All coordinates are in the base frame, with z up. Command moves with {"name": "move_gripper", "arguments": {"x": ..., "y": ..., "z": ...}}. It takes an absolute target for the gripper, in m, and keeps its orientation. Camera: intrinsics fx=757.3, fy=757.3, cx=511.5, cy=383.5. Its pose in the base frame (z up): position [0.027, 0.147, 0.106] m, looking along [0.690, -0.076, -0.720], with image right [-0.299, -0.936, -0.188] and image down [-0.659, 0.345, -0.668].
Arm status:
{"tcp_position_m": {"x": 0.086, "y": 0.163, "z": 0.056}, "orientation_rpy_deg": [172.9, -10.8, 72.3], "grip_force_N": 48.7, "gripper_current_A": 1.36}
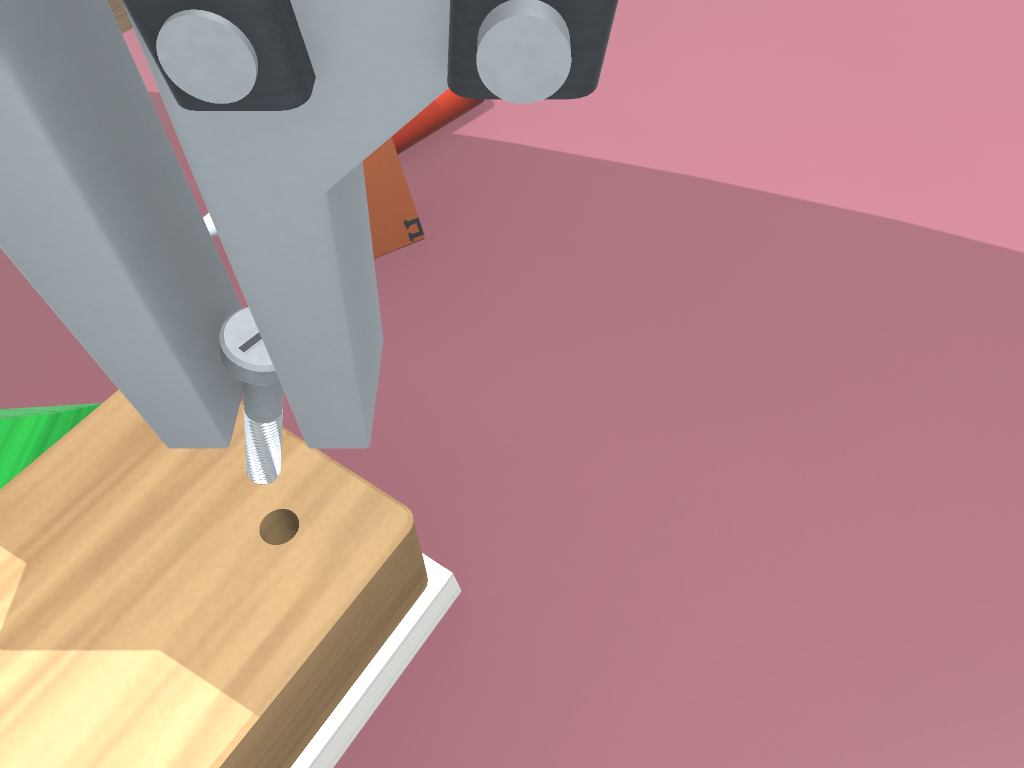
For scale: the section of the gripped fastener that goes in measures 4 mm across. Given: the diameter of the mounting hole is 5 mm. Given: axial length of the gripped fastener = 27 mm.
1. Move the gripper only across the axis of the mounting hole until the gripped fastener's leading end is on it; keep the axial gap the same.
{"name": "move_gripper", "arguments": {"x": 0.083, "y": 0.164, "z": 0.056}}
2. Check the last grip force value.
48.7 N
